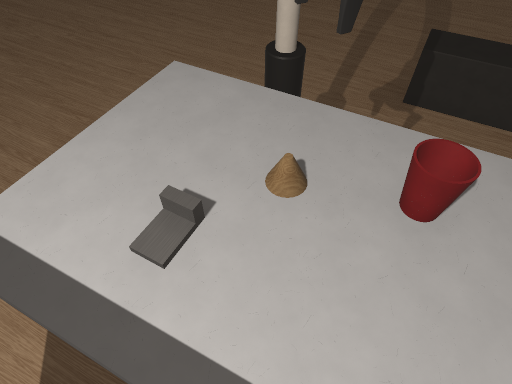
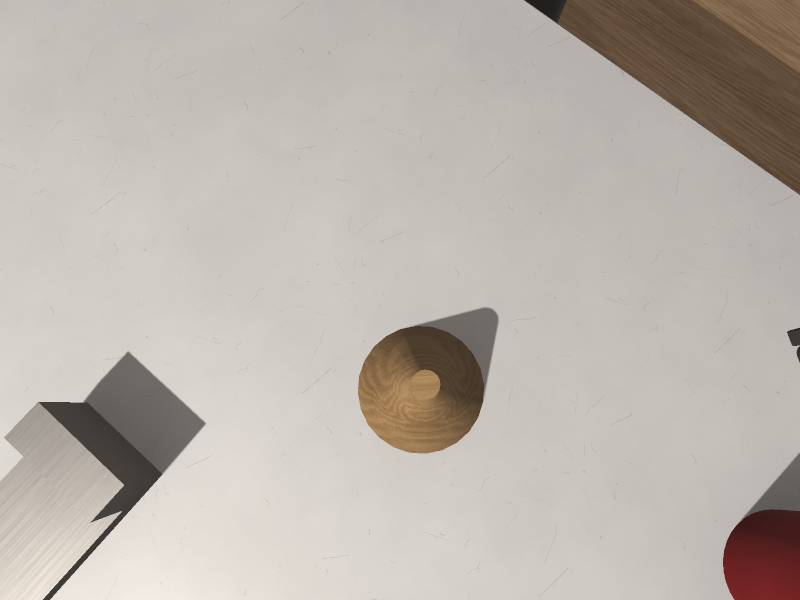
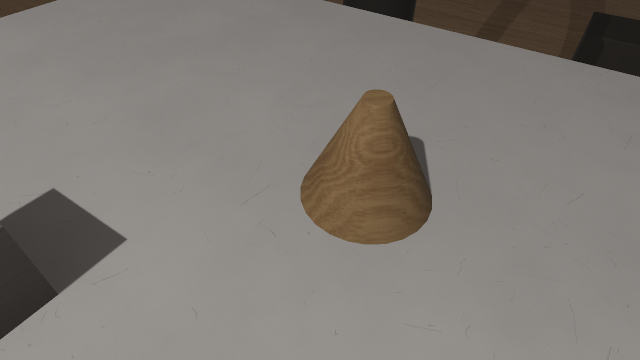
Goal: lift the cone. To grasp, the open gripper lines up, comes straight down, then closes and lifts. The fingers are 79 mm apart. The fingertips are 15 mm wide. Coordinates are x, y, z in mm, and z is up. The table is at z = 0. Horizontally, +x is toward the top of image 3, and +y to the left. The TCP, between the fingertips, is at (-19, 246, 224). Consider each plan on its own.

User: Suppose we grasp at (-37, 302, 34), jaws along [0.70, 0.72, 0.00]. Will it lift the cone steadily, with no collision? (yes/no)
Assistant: no

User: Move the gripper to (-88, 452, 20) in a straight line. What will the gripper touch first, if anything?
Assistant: The stepped steel block
